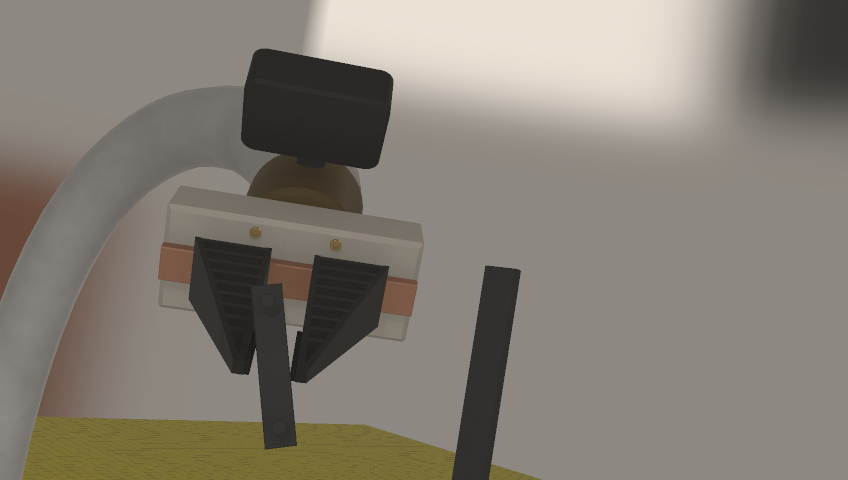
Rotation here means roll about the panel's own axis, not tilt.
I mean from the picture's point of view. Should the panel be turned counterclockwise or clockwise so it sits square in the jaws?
clockwise
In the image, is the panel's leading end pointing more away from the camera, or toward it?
toward
